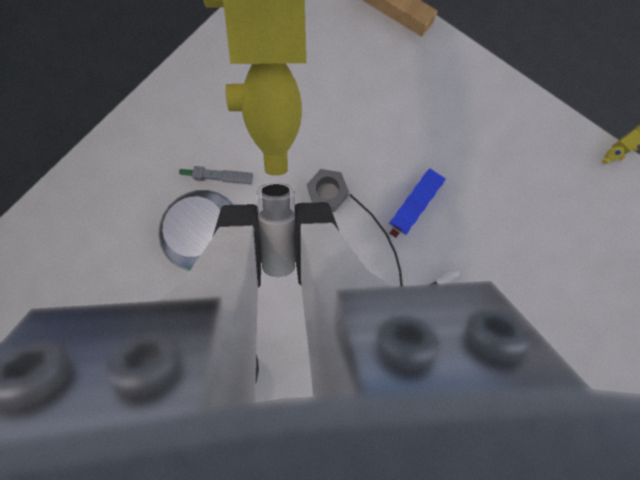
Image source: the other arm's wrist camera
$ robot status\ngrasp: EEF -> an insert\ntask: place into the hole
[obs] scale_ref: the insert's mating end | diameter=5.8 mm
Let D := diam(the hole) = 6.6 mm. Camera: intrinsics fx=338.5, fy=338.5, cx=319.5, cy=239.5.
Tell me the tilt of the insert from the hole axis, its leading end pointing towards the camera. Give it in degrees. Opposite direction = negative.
0

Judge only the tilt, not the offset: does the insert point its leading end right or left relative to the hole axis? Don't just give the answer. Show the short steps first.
Leading end at (276, 171)
30 mm back along its center line: (266, 28)
If it were straight, that would be at (271, 28)
The difference has a component of 4.3 px left
At about 5.11 px/mm, that's 4.3 / 5.11 = 0.8 mm
Its rear end leans asin(0.8 / 30) = 2° that way, so its leading end points right
So: Right

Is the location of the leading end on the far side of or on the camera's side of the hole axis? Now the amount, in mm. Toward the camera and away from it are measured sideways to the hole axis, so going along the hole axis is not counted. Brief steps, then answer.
Leading end at (276, 171), hole at (275, 190)
Gap along the axis ≈ 2.3 mm
Pushed straight in, it lands at (276, 179)
Its miss has a component of 10.5 px away from the camera
Scale that way ≈ 1.77 px/mm
Offset = 10.5 / 1.77 = 5.9 mm
So: 5.9 mm to the far side

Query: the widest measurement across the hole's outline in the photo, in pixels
28

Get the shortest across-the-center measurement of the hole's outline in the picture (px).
12

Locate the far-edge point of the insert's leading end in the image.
(276, 166)

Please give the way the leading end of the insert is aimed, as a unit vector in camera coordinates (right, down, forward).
[-0.01, 0.83, 0.56]

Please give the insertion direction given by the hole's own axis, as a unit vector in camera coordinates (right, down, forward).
[-0.04, 0.82, 0.57]

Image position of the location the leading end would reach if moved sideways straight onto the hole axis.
(275, 181)
